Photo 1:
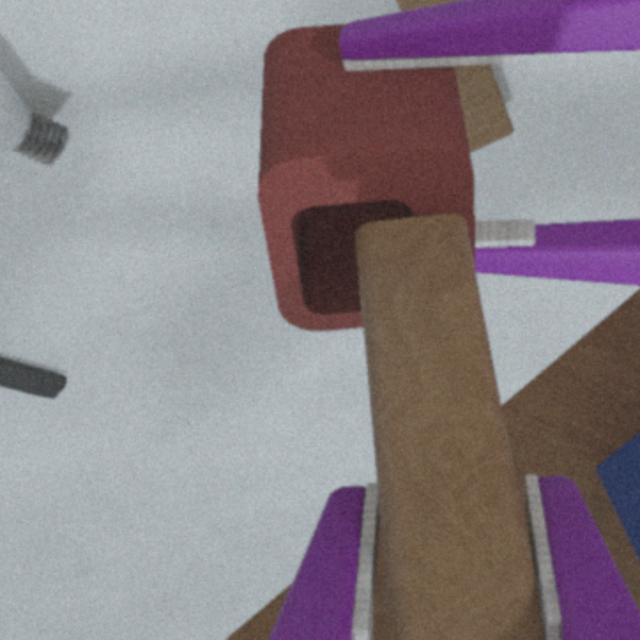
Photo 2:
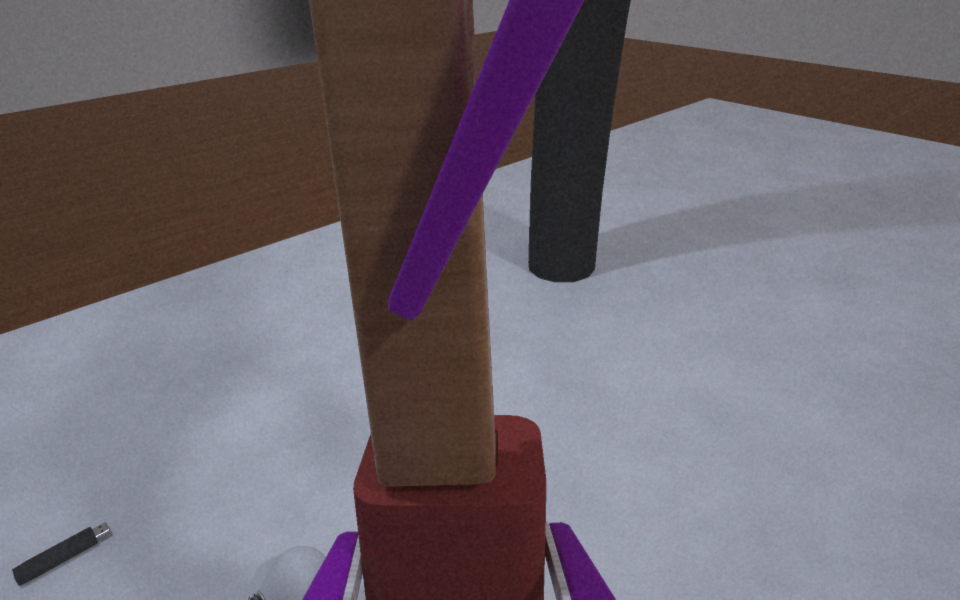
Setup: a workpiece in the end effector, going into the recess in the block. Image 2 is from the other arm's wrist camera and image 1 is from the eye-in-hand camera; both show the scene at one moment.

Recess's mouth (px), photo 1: (356, 259)
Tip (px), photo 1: (413, 268)
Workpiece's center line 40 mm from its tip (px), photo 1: (449, 532)
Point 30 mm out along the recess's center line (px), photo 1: (366, 439)
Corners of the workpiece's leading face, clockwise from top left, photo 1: (353, 223), (466, 210), (467, 308), (364, 320)
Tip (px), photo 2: (438, 458)
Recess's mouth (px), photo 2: (441, 447)
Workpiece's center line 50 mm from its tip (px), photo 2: (414, 196)
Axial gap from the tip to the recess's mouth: 3.0 mm
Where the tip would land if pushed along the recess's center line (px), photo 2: (439, 472)
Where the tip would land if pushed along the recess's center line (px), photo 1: (411, 252)
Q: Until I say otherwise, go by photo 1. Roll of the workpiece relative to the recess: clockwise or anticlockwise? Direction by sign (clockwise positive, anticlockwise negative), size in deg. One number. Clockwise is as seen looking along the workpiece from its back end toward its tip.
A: 0
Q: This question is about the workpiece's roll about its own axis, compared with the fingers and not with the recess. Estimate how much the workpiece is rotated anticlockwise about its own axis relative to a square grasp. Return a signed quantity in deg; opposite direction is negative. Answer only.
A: 0
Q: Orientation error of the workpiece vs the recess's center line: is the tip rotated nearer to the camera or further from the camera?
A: Nearer
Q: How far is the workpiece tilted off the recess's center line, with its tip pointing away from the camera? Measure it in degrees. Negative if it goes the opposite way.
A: -2
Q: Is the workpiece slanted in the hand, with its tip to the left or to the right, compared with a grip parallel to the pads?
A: Left
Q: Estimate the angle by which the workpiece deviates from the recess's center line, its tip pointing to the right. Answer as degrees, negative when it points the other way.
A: -1
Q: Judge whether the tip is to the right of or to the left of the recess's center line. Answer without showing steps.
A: Right
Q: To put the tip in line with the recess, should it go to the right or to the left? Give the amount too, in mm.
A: Left, 8.0 mm
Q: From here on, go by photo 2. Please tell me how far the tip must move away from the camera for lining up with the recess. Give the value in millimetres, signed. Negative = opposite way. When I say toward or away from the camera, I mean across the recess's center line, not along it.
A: +8.0
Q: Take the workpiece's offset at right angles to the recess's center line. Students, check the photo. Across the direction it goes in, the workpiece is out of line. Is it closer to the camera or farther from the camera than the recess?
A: Closer
